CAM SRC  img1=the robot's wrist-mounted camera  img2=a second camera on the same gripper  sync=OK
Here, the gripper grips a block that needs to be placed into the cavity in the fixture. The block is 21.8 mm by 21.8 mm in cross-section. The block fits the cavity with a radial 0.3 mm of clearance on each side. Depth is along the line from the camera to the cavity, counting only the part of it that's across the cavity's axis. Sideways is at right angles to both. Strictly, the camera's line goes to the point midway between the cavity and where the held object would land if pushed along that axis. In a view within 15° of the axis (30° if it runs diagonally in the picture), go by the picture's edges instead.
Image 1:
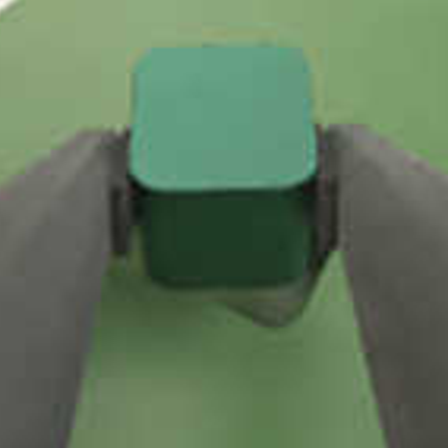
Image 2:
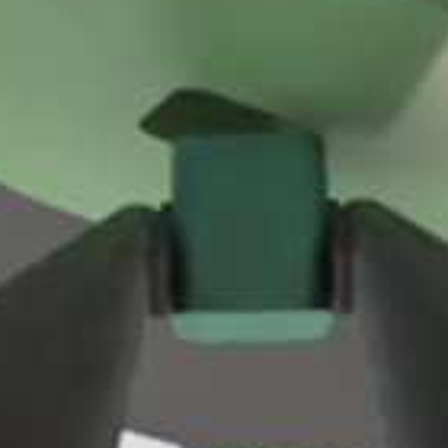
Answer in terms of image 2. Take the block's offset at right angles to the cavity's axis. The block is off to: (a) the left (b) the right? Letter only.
b
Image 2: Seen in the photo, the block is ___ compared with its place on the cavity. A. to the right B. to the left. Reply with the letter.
A
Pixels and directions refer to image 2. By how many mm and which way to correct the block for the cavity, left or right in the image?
4.5 mm left
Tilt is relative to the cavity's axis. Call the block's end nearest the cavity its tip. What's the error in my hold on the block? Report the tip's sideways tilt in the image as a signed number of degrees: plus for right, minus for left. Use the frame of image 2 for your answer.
-12°
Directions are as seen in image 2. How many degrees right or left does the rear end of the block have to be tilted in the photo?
12° left.
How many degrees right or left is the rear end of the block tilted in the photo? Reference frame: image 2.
12° right.
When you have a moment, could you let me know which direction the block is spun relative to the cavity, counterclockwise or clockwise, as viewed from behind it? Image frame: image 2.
Counterclockwise
